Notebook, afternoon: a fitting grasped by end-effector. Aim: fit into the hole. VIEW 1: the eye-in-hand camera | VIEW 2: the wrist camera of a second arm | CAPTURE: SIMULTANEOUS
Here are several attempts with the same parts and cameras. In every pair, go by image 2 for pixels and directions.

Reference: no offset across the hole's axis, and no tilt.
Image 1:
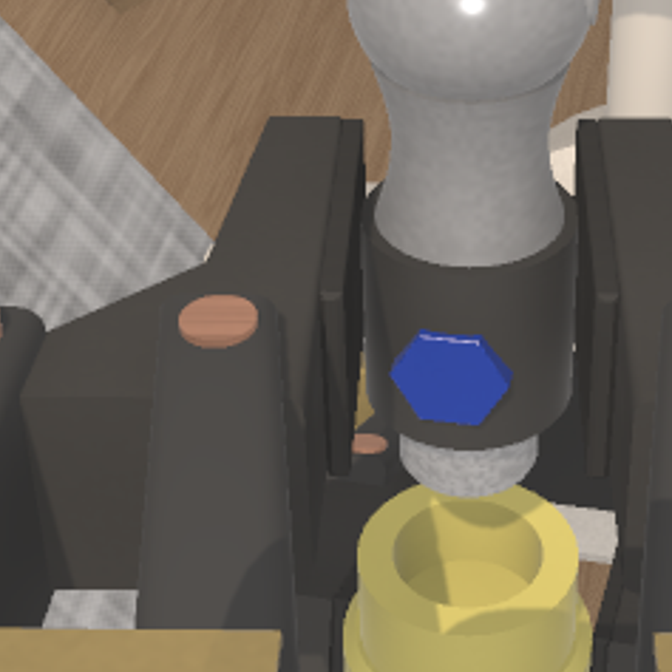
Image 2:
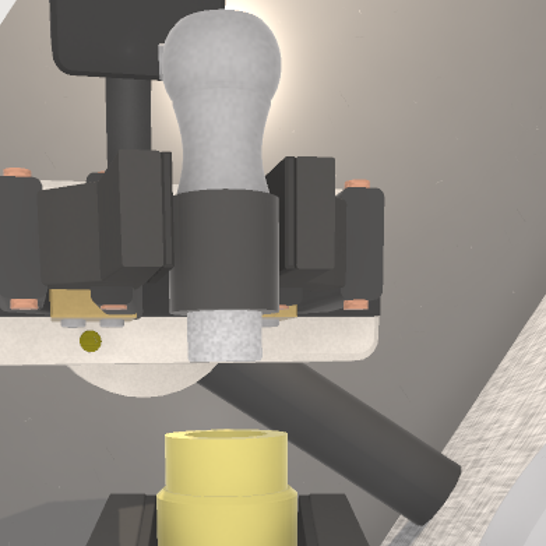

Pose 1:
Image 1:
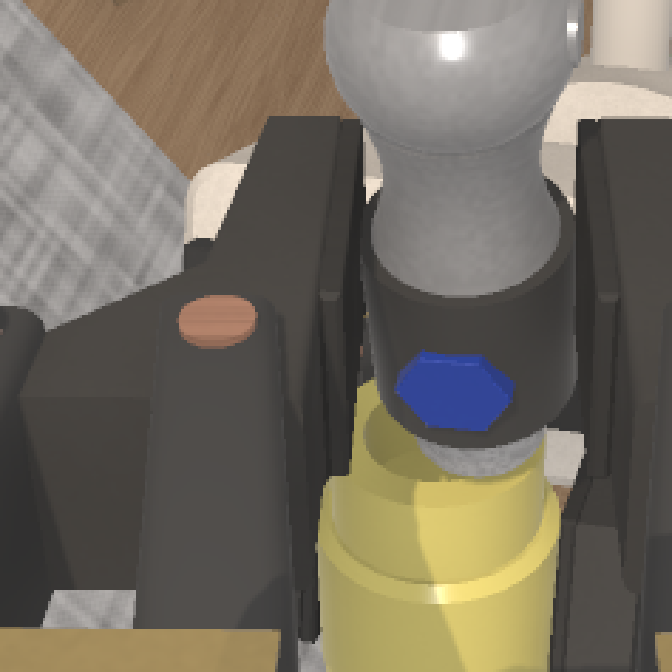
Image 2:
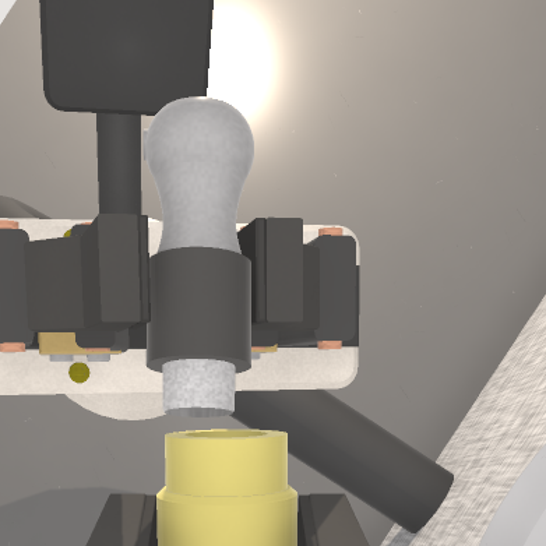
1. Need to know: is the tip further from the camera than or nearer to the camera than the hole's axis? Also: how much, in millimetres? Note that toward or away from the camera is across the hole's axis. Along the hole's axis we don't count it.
further, 2 mm
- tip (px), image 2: [198, 412]
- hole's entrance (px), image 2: [226, 434]
